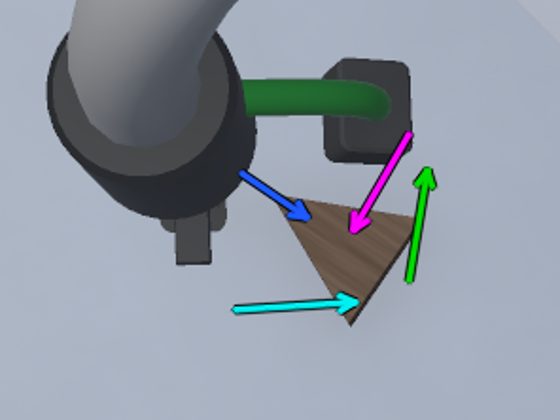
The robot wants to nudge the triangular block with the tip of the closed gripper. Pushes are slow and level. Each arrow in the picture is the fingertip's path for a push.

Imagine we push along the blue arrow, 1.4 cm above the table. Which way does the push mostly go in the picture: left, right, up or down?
right

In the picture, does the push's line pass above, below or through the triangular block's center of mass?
Through it

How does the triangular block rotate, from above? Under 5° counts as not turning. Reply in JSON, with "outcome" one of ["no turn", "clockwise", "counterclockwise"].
{"outcome": "no turn"}
